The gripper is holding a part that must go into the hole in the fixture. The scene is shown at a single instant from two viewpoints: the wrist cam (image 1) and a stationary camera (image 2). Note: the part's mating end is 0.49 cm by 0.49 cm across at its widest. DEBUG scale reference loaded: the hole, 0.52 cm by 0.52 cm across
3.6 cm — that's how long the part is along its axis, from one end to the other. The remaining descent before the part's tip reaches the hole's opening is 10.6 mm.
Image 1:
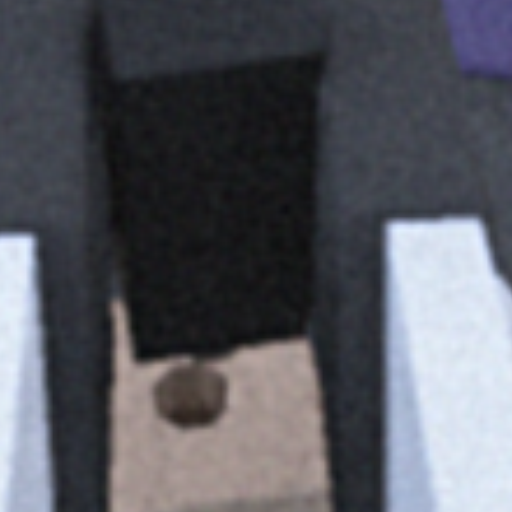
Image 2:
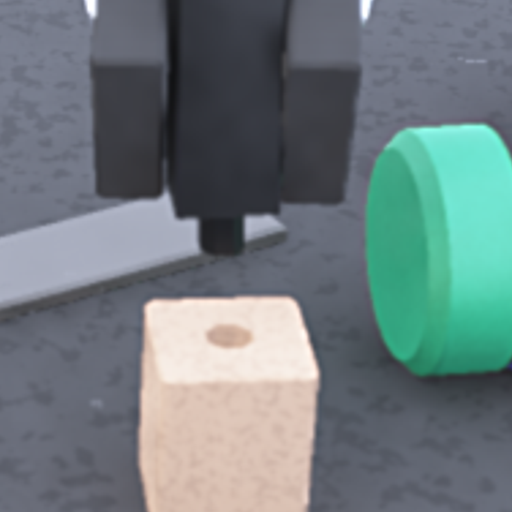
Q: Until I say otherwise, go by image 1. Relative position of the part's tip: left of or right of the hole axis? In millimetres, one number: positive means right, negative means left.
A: 1
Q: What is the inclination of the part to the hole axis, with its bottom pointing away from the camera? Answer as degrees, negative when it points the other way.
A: 1
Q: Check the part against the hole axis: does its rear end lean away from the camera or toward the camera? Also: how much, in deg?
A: toward, 1°
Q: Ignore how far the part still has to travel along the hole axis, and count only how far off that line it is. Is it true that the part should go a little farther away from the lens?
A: Yes
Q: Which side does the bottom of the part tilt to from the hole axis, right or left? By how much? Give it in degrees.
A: left, 2°
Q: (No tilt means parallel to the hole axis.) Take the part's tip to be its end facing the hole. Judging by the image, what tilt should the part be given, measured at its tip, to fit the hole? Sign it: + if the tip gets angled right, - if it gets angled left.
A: 2°
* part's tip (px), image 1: (208, 331)
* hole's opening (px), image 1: (191, 395)
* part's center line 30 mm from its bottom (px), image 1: (206, 56)
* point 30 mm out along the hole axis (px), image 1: (170, 140)
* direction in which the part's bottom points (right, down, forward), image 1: [0.00, 0.54, 0.84]
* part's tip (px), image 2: (221, 246)
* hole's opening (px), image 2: (229, 336)
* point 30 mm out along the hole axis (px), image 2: (244, 91)
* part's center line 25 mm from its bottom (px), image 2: (225, 33)
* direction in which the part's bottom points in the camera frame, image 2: [0.08, 0.87, 0.48]
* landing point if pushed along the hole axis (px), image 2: (216, 329)
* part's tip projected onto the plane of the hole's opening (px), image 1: (213, 413)
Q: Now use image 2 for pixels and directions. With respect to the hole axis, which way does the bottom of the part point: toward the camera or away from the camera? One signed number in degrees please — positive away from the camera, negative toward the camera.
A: -1
